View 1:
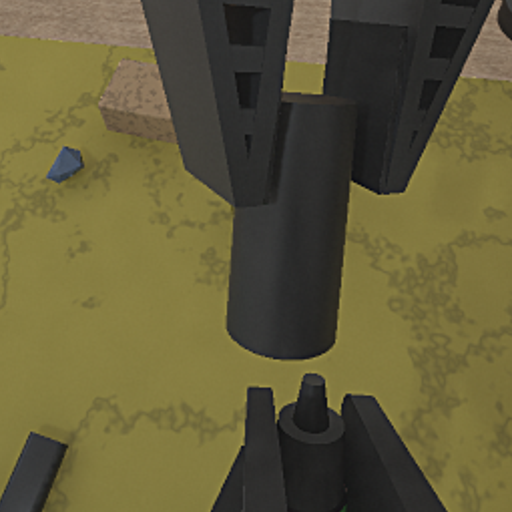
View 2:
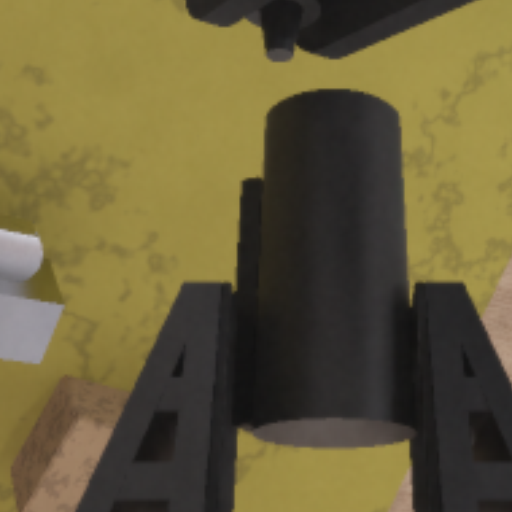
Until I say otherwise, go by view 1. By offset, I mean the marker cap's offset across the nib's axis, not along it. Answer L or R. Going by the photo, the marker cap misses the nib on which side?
L

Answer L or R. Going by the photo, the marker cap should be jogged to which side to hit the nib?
R

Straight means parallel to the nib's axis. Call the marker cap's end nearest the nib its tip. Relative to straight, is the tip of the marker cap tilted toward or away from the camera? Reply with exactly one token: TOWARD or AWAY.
AWAY

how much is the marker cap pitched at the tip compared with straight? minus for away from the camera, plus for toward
-2°

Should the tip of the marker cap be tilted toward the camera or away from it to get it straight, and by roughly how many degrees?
Toward the camera, 2°

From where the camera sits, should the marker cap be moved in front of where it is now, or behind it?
behind
